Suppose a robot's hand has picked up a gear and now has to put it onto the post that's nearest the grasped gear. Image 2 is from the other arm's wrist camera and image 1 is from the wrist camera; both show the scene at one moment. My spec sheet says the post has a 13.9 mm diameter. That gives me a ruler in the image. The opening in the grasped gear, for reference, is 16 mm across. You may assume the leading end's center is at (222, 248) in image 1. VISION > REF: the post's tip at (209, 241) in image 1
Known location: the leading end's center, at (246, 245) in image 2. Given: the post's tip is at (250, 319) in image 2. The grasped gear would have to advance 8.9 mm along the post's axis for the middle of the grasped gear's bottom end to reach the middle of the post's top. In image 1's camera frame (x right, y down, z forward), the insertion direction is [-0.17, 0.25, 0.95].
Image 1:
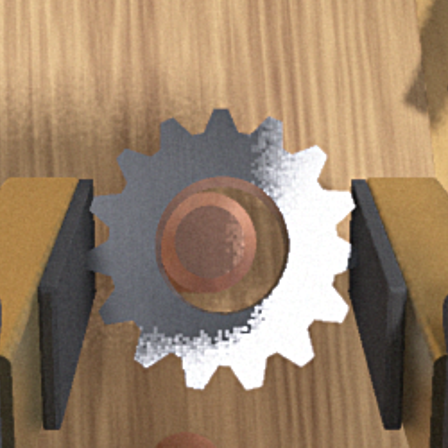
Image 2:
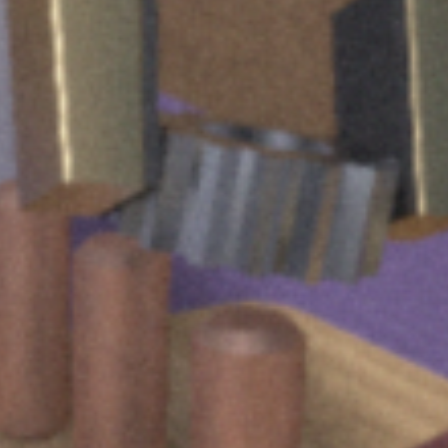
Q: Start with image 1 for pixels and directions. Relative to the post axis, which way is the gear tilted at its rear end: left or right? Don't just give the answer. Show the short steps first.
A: Leading end at (222, 248)
10 mm back along its center line: (222, 245)
If it were straight, that would be at (236, 245)
The difference has a component of 13.6 px left
At about 8.13 px/mm, that's 13.6 / 8.13 = 1.7 mm
Its rear end leans asin(1.7 / 10) = 10° that way, so its leading end points right
Final answer: left

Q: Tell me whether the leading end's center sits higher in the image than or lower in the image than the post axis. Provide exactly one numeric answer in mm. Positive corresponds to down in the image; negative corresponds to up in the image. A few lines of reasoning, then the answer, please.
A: Leading end at (222, 248), post at (209, 241)
Gap along the axis ≈ 8.9 mm
Pushed straight on, it lands at (211, 250)
Its miss has a component of 9.3 px down in the image
Scale that way ≈ 7.38 px/mm
Offset = 9.3 / 7.38 = 1.3 mm
Final answer: 1.3
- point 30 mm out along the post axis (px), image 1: (251, 230)
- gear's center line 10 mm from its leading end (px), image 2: (261, 164)
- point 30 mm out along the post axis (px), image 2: (258, 72)
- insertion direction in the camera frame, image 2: [-0.03, 0.96, 0.28]
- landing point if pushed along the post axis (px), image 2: (243, 316)

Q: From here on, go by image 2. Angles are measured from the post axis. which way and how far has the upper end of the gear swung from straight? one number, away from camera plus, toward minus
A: +4°
